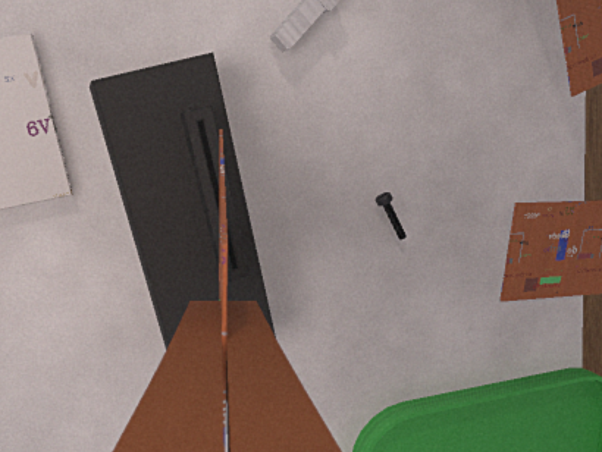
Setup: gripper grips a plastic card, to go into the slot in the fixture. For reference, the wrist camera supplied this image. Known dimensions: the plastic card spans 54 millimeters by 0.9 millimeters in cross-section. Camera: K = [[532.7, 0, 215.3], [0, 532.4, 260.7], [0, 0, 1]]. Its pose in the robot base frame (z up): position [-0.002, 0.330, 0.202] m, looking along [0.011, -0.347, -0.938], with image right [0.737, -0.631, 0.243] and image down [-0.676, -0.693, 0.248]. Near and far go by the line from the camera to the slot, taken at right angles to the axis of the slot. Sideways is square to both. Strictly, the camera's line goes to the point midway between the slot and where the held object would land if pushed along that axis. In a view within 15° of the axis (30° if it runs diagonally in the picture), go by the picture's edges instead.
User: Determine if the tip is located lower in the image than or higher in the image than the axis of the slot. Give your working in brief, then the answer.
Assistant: Tip at (220,207), slot at (219,198)
Gap along the axis ≈ 8.5 mm
Pushed straight in, it lands at (214,204)
Its miss has a component of 7.2 px down in the image
Scale that way ≈ 2.81 px/mm
Offset = 7.2 / 2.81 = 2.6 mm
Answer: Lower

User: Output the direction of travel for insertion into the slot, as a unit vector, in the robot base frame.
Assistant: [0.00, 0.00, -1.00]

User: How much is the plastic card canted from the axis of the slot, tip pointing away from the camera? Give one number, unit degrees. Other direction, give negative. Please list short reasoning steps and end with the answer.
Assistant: Tip at (220,207)
50 mm back along its center line: (222,279)
If it were straight, that would be at (269,238)
The difference has a component of 16.4 px toward the camera
At about 3.6 px/mm, that's 16.4 / 3.6 = 4.6 mm
Its back end leans asin(4.6 / 50) = 5° that way, so its tip points away from the camera
Answer: +5

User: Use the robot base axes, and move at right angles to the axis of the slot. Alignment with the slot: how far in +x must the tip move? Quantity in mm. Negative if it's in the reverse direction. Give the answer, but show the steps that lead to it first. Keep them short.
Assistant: Move down in the image ≈ -2.6 mm, along [-0.95, -0.31, 0.00]
Move away from the camera ≈ 0.3 mm, along [0.31, -0.95, 0.00]
x: -2.6 × -0.95 + 0.3 × 0.31 = 2.6 mm
Answer: +2.6

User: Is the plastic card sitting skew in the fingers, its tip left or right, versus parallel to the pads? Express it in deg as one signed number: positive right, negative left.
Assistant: 0

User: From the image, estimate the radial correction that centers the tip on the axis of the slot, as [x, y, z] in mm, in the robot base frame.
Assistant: [2.5, 0.5, 0.0]

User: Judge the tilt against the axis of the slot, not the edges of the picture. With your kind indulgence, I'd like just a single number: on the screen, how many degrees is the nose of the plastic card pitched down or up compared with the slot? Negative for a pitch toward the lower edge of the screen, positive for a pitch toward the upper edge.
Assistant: +18°

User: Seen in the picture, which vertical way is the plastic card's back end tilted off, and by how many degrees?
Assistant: Down, 18°

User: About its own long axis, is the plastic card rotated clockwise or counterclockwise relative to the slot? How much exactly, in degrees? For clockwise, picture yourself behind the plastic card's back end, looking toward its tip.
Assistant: 12° clockwise

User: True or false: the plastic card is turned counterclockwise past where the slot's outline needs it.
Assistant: False

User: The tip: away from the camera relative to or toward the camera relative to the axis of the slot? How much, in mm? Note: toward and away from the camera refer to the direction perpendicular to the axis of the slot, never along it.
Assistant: 0.3 mm toward

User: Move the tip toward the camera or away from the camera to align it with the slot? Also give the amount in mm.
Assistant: 0.3 mm away

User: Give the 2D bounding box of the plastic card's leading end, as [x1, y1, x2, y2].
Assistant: [219, 133, 222, 273]

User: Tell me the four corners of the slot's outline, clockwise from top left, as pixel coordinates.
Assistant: (198,122), (203,121), (238,267), (232,269)

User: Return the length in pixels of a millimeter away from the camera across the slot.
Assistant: 2.7

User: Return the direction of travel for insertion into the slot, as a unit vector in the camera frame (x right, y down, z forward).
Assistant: [-0.24, -0.25, 0.94]

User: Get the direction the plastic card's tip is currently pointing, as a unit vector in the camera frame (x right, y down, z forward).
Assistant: [0.00, -0.46, 0.89]

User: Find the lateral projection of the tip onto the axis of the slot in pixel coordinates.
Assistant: (225,201)
